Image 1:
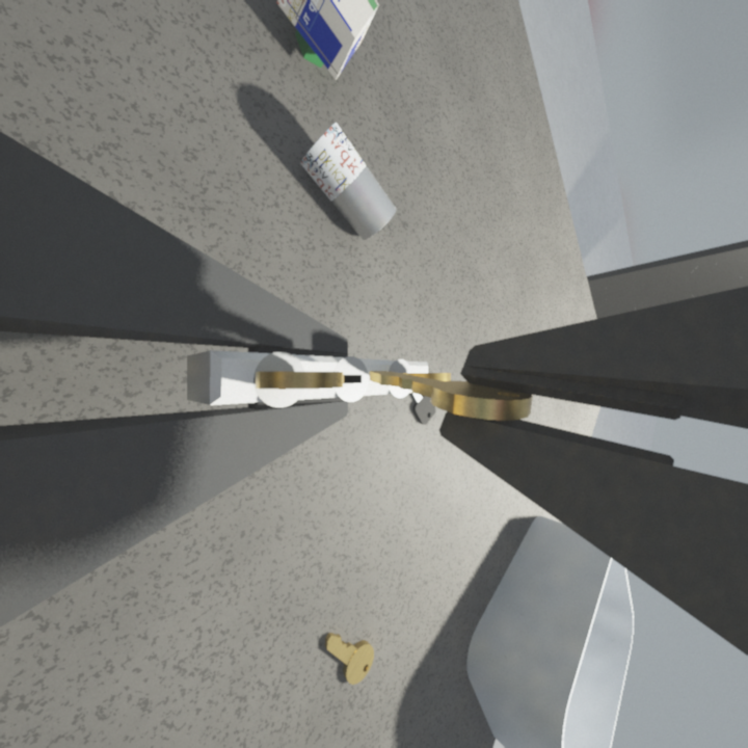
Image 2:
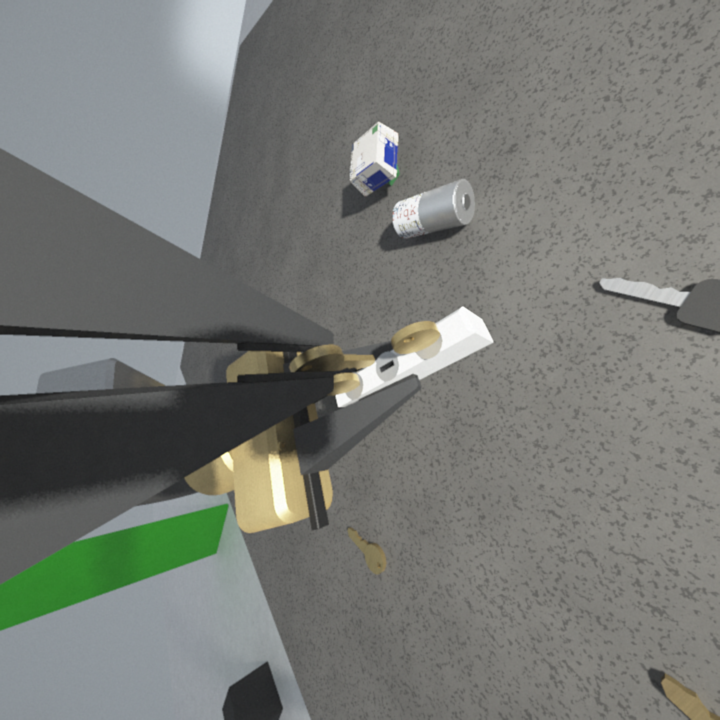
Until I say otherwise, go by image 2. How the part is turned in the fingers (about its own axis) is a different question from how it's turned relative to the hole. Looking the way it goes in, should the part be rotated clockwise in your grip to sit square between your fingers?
Yes
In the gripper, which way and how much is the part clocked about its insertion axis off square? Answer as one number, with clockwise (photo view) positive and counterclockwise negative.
-30°
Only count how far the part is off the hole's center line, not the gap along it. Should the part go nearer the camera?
Yes
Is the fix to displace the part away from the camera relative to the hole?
No
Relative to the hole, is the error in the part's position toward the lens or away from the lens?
Away from the lens
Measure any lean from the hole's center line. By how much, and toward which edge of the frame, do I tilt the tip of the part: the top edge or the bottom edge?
7° toward the bottom edge
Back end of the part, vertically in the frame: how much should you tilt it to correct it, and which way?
7°, up
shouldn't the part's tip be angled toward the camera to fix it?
yes
